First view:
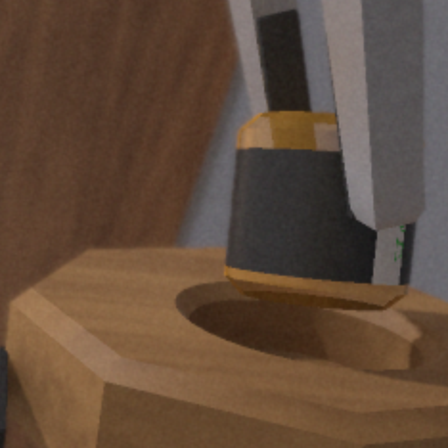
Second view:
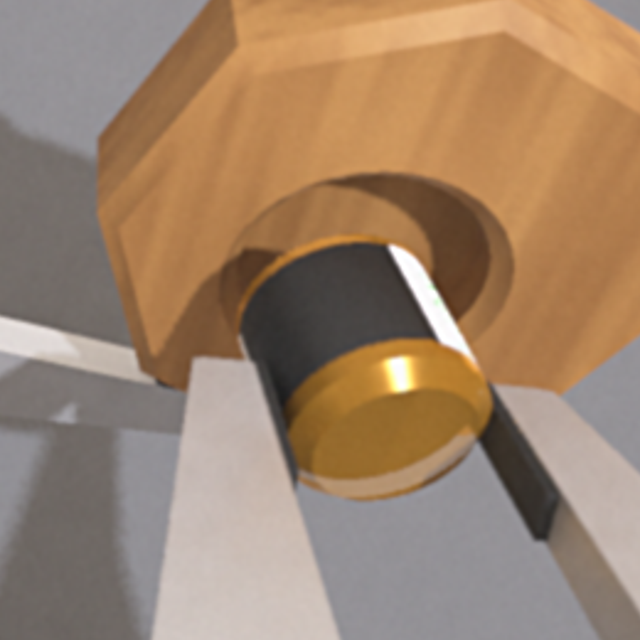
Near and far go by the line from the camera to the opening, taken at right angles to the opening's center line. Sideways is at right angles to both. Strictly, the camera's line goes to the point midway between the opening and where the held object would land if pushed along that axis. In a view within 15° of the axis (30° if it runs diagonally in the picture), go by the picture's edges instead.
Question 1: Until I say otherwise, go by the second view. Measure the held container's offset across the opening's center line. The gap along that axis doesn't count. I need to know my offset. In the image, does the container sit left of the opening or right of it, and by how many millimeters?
Left of it, 4 mm

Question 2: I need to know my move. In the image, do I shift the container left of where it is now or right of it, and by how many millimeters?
Right of it, 4 mm

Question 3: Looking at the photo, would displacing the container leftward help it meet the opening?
No

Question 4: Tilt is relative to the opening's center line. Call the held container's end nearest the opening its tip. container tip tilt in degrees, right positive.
-10.4

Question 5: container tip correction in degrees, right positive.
10.4

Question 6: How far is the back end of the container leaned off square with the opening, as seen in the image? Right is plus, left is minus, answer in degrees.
10.4°

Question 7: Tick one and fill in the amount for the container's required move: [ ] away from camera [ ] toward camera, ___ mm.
Away from camera, 4 mm

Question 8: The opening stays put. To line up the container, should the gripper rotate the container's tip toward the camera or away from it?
Rotate the tip 4.3° away from the camera.

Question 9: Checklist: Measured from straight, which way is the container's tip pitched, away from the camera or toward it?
The tip is pitched 4.3° toward the camera.

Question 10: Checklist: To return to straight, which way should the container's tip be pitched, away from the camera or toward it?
The tip should be pitched 4.3° away from the camera.
